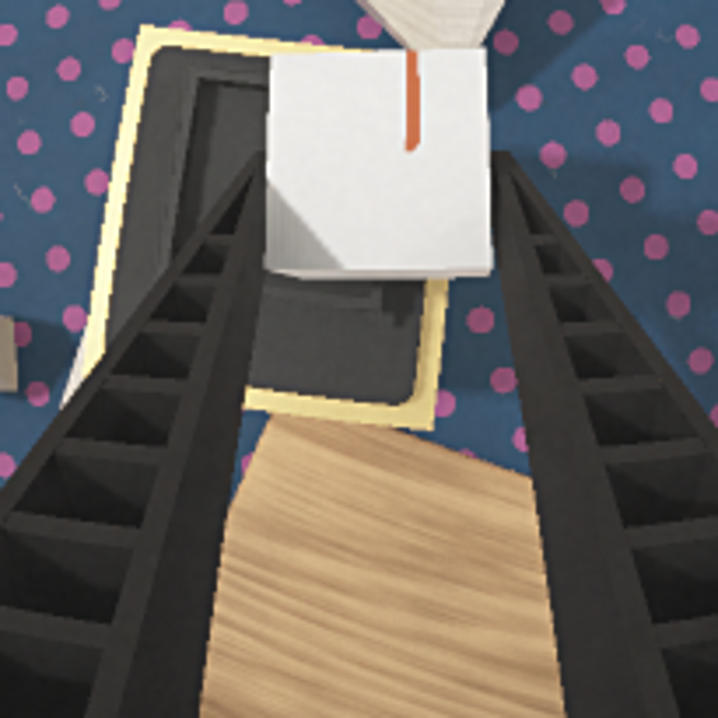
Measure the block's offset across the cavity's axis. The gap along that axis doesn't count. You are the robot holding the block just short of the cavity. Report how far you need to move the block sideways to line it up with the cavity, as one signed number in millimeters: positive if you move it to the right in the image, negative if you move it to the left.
-18 mm

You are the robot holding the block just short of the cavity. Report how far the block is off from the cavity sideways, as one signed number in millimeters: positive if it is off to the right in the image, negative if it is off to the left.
+18 mm

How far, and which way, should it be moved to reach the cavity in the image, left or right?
18 mm left

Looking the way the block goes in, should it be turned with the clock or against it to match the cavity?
With it

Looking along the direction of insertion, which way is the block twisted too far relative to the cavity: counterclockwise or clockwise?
counterclockwise

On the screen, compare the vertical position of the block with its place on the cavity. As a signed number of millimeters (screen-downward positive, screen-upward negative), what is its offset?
+2 mm

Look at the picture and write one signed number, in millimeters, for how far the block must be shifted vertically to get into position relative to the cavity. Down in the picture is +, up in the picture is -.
-2 mm

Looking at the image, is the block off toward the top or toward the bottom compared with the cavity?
It's off toward the bottom of the image.

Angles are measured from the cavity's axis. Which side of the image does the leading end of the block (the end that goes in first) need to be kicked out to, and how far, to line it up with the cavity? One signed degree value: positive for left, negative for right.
6°

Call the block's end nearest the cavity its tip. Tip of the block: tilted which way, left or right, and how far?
6° to the right
